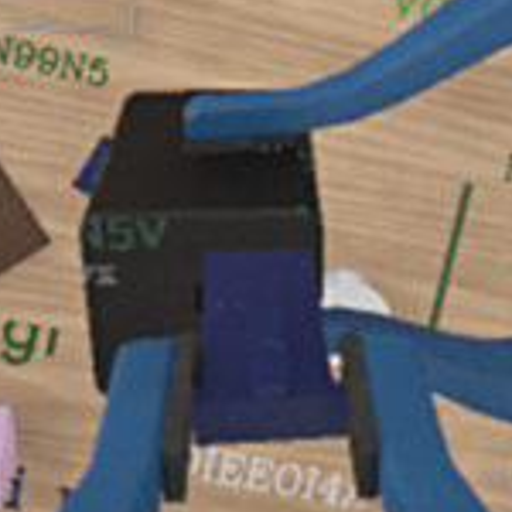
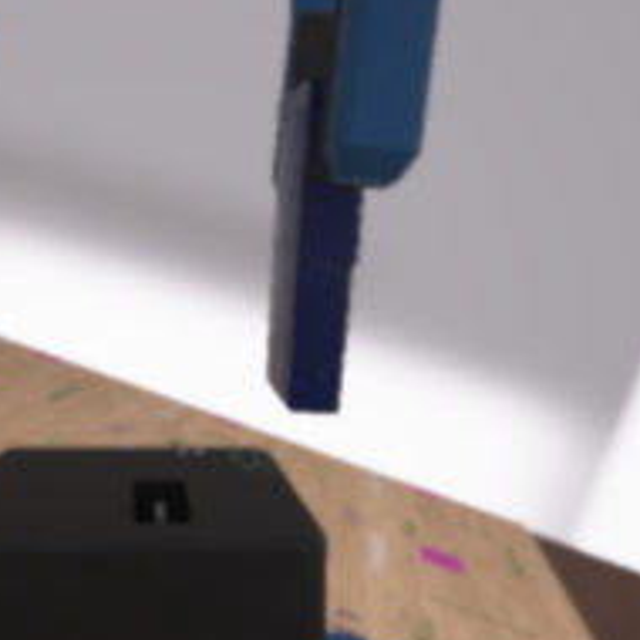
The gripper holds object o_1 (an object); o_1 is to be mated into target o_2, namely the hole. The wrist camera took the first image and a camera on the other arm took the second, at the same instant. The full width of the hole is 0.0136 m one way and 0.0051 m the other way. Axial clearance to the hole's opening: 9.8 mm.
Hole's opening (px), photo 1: [245, 297]
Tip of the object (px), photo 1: [256, 265]
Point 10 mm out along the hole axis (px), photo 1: [244, 346]
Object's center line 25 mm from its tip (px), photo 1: [269, 411]
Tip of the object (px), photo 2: [299, 398]
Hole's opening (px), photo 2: [160, 500]
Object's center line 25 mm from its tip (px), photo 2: [321, 108]
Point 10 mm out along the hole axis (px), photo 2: [161, 392]
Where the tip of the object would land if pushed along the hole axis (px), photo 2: [296, 506]
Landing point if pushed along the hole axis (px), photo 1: [256, 221]

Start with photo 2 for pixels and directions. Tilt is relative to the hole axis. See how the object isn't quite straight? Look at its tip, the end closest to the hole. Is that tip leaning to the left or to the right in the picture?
Left

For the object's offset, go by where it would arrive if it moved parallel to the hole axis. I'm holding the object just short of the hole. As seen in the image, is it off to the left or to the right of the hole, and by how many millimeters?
To the right, 12.3 mm

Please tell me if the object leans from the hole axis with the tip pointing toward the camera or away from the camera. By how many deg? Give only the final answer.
Away, 3°

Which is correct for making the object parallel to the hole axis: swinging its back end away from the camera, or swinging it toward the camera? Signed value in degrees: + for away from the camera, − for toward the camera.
3

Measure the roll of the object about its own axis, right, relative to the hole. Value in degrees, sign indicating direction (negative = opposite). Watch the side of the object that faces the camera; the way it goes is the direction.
0

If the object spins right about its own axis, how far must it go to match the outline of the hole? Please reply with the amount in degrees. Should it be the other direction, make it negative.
0

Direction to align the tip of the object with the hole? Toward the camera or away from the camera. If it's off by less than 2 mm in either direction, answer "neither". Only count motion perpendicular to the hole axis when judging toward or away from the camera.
neither

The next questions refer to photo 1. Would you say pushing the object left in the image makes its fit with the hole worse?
No

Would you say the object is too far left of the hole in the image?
No
